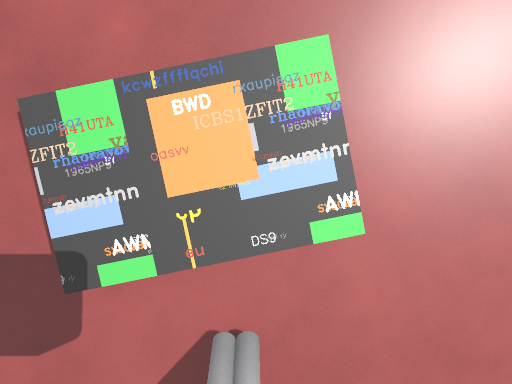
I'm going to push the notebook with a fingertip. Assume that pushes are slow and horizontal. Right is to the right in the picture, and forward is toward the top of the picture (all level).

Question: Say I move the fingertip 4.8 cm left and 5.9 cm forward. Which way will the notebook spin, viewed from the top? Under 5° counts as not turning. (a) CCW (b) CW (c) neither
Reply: b
